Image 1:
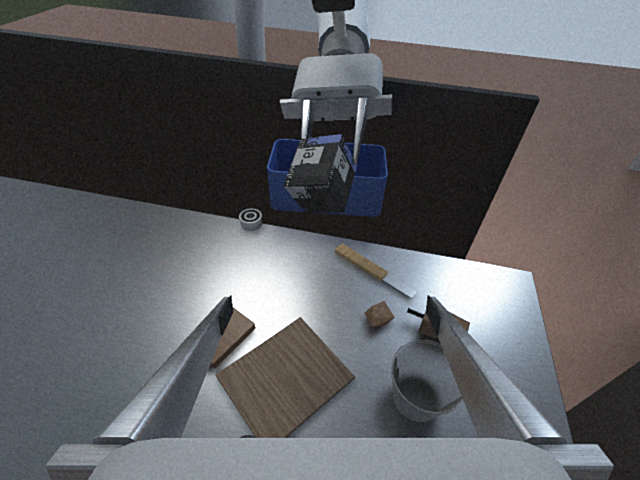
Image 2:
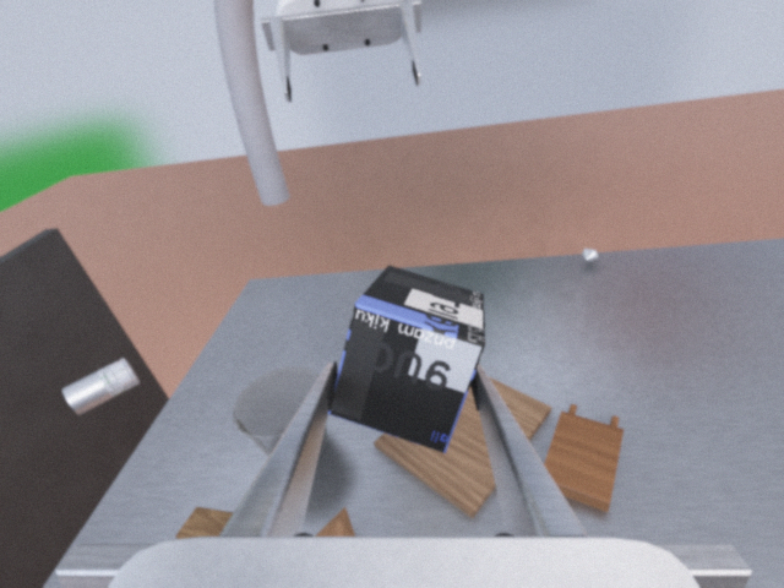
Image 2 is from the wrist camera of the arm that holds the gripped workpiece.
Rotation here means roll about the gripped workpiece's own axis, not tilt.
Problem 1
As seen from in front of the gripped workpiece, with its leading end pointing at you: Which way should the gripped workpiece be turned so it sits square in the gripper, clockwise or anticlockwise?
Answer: clockwise

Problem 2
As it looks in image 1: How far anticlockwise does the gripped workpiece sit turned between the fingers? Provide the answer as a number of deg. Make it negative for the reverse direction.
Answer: 15
